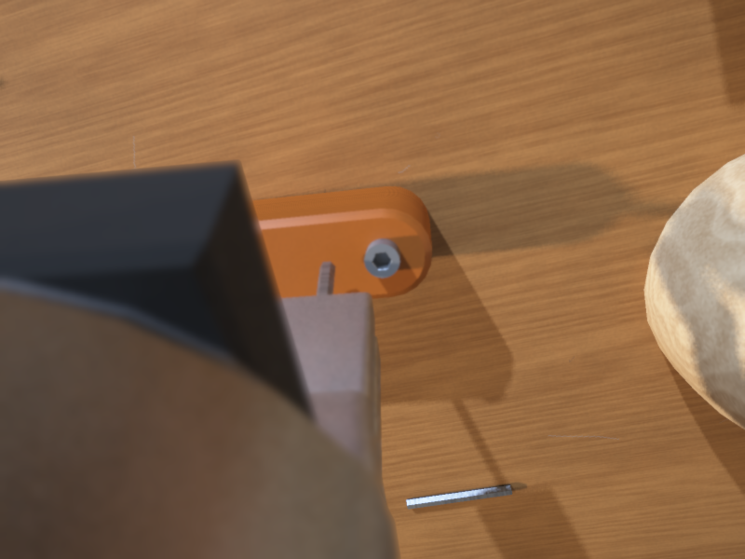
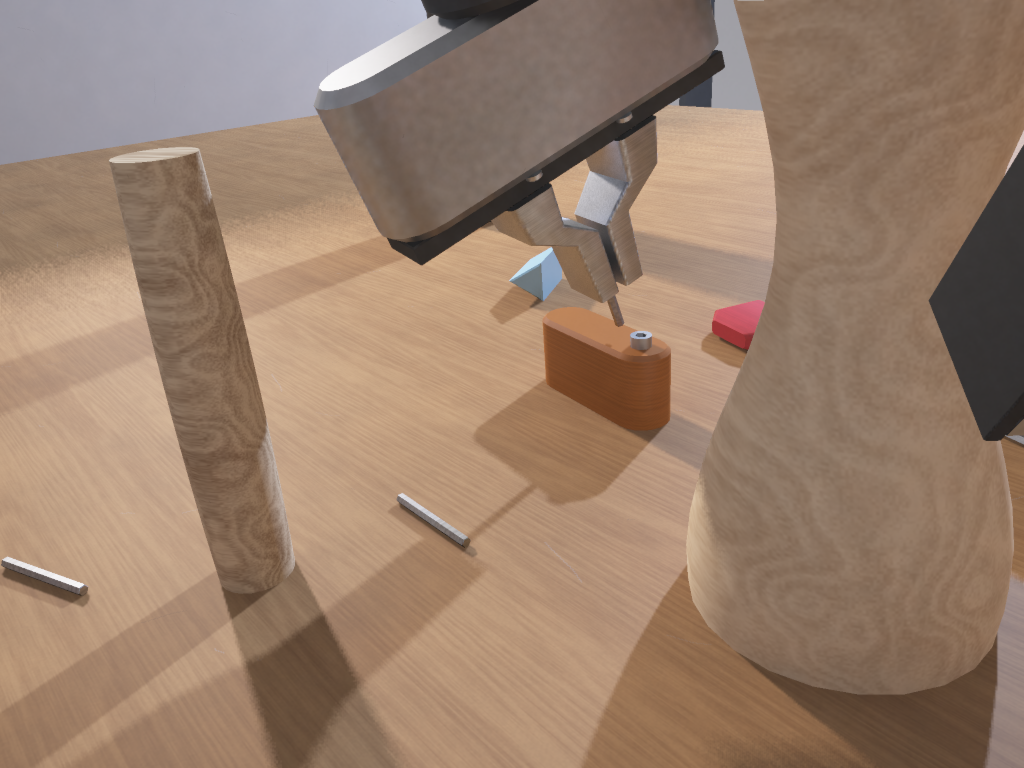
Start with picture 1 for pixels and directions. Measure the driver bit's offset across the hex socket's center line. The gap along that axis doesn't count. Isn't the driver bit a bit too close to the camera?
No
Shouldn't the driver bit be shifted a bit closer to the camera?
Yes
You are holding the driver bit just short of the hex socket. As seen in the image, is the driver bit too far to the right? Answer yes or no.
No
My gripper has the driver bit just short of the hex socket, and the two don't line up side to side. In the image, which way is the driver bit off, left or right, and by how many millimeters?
Left, 10.2 mm
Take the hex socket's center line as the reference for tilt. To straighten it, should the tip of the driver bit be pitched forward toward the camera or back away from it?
The tip should be pitched back away from the camera.
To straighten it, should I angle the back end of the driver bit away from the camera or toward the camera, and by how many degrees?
Toward the camera, 18 degrees
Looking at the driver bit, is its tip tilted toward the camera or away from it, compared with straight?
toward
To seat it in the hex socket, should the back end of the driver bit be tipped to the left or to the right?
left
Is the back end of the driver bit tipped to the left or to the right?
right
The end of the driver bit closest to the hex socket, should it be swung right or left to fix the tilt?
It should be swung right.
